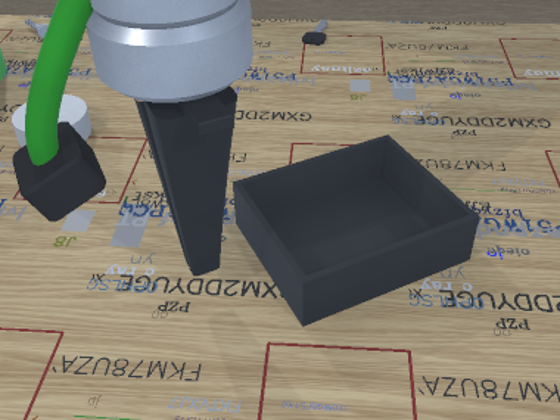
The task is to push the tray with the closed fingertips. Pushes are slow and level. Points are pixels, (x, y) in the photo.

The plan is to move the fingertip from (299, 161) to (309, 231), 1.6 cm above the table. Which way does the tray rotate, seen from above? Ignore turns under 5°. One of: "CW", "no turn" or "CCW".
CCW
